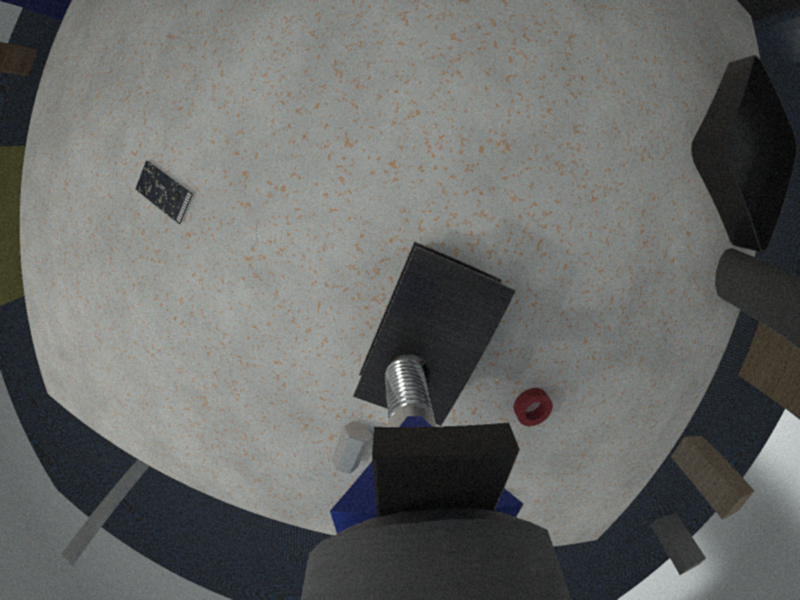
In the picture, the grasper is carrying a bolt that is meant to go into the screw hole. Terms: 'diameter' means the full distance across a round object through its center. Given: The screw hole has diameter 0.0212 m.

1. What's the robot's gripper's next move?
Tilt the bolt's back end 5° to the left and 5° toward the viewer, pivoting on its leading end. Move the bolt 2.2 mm to the right and 1.7 mm away from the viewer. Then push it straight in.
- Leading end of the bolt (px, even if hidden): x=404, y=372
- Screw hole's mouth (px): x=408, y=374
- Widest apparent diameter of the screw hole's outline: 40 px
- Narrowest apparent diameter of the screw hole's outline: 34 px
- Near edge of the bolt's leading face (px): x=404, y=358
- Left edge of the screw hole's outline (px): x=388, y=374
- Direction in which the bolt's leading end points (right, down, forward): [-0.07, -0.37, 0.93]
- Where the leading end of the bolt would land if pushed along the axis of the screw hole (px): x=404, y=371
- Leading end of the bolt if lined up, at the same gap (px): x=408, y=375
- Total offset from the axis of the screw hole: 2.8 mm
